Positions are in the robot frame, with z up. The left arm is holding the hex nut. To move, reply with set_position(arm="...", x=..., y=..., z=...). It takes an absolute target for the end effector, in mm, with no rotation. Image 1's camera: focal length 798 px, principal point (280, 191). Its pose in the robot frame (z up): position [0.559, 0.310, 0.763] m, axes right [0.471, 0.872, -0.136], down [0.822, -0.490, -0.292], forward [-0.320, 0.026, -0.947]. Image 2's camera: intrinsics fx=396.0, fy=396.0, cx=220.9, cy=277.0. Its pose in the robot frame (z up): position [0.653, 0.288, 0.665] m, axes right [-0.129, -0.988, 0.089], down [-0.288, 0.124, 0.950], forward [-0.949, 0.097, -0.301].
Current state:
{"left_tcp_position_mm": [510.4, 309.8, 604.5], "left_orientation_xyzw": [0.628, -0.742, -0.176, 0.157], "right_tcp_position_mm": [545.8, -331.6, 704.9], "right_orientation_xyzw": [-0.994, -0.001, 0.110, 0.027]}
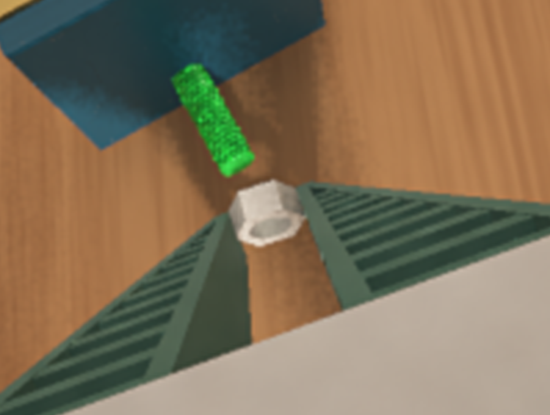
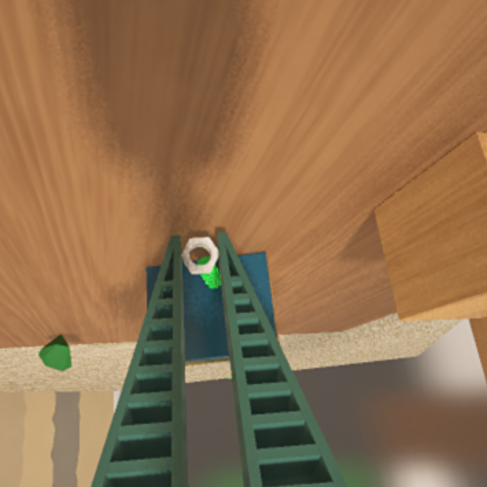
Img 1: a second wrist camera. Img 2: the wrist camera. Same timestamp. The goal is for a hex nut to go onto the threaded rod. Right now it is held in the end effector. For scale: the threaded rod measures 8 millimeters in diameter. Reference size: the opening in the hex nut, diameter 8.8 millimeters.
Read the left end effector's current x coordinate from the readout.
510.4
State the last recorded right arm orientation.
[-0.994, -0.001, 0.110, 0.027]
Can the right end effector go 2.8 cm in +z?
set_position(arm="right", x=545.8, y=-331.6, z=732.9)
